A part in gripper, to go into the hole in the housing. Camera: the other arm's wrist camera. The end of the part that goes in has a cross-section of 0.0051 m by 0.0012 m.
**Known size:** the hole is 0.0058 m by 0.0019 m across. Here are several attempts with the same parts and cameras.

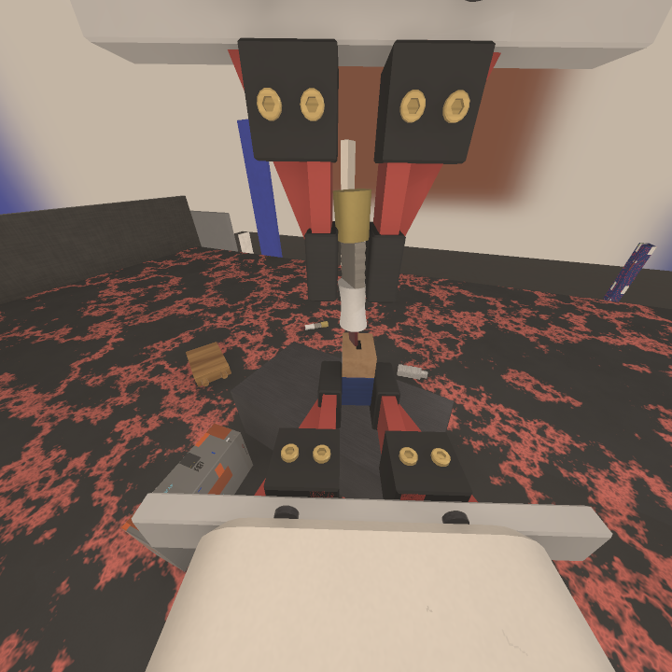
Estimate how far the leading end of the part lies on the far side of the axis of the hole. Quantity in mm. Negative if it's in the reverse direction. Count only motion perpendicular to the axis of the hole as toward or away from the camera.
-1

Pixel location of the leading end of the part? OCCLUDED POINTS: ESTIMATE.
[353, 342]

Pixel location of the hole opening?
[358, 344]

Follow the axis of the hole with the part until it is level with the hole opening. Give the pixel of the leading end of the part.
[353, 345]

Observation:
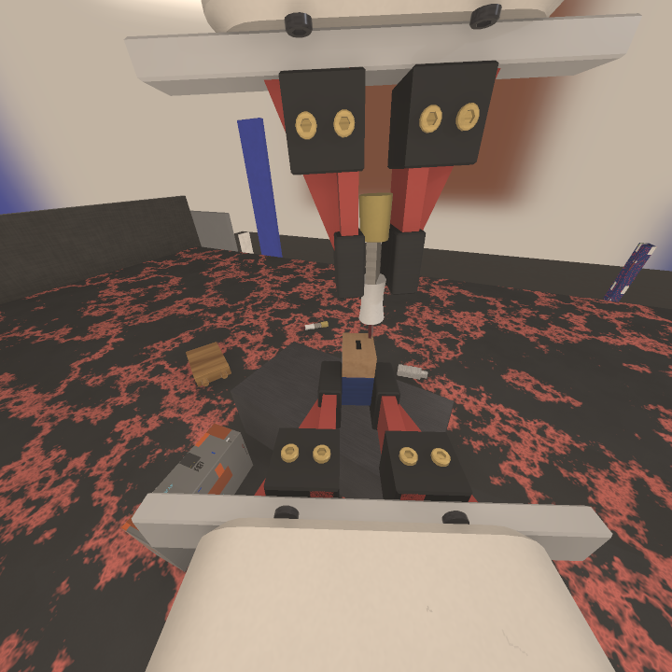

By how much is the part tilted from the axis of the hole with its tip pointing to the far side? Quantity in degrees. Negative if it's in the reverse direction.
0.6

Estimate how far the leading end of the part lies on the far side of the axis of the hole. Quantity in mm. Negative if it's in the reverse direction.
7

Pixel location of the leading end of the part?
[370, 335]

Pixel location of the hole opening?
[358, 344]

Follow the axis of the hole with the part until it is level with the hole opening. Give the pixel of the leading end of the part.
[370, 335]

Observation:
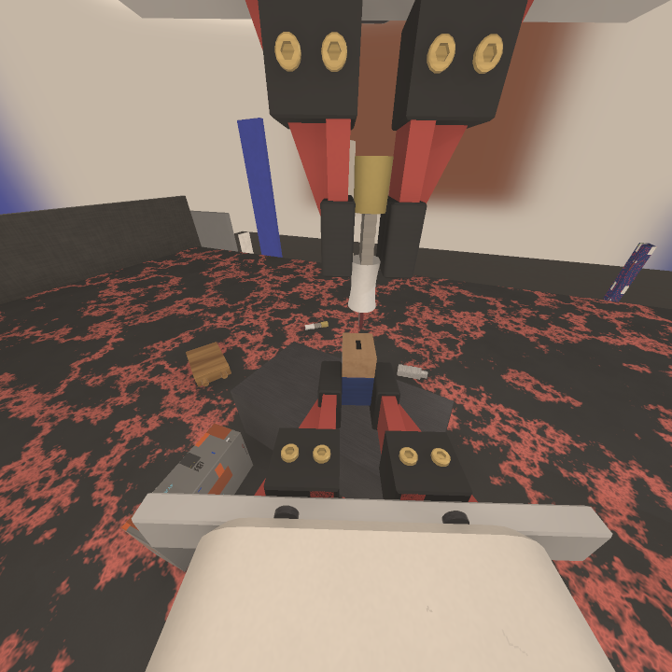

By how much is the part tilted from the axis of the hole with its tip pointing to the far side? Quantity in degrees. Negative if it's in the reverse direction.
0.0

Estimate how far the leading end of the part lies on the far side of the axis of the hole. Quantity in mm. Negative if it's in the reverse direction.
0

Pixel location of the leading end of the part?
[360, 325]

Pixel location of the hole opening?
[358, 344]

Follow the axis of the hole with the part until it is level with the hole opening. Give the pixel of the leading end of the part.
[358, 344]

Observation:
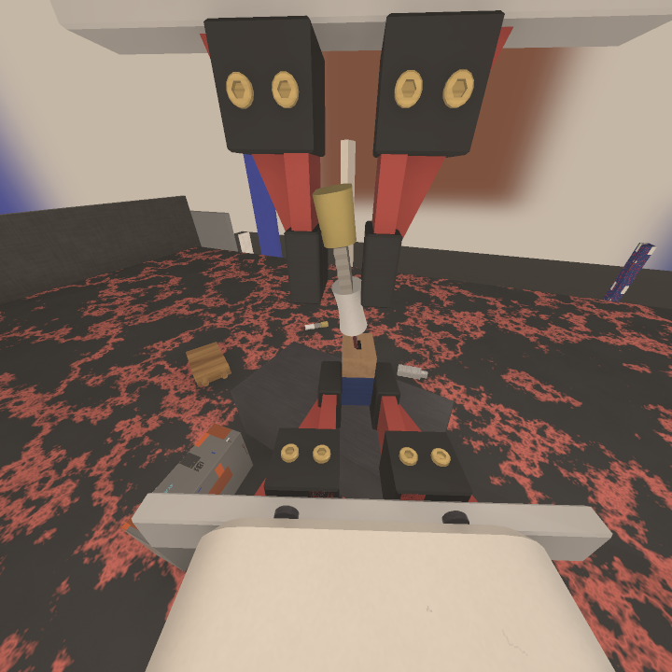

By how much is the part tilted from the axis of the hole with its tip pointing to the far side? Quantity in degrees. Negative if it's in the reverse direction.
7.1

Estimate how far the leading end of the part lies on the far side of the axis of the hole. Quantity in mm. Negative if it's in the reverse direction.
-3

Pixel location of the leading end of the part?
[355, 343]

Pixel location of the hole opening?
[358, 344]

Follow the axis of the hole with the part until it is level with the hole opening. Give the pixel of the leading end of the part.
[355, 350]

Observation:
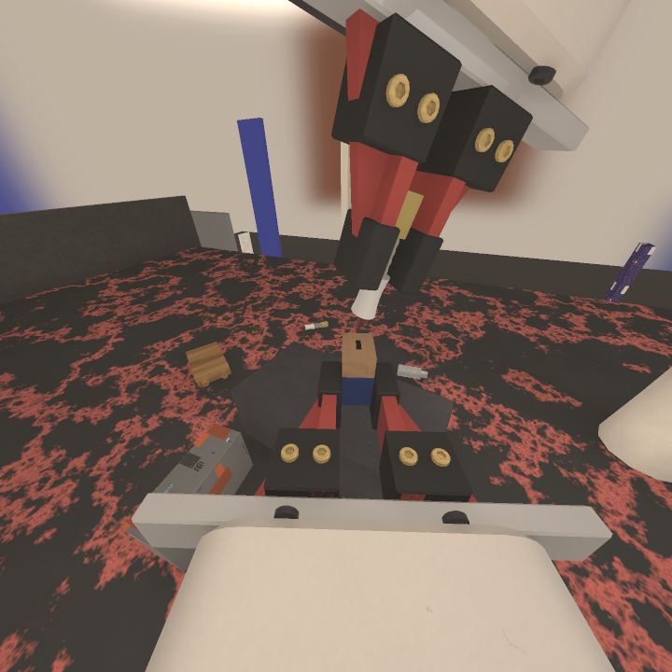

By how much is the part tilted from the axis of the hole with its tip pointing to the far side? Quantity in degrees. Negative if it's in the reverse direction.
-2.5

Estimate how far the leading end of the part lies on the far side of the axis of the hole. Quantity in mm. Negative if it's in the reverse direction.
6

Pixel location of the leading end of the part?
[356, 329]

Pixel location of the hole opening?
[358, 344]

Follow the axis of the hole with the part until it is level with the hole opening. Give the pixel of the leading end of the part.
[356, 335]
